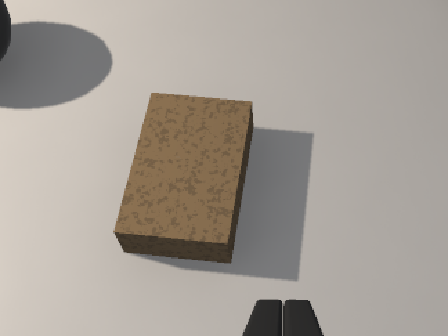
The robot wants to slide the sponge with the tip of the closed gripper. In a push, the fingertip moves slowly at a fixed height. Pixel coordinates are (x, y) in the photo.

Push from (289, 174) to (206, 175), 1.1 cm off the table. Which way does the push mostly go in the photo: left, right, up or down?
left

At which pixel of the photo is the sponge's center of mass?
(189, 174)

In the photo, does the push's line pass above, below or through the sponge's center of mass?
Through it

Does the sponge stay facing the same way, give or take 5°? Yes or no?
Yes
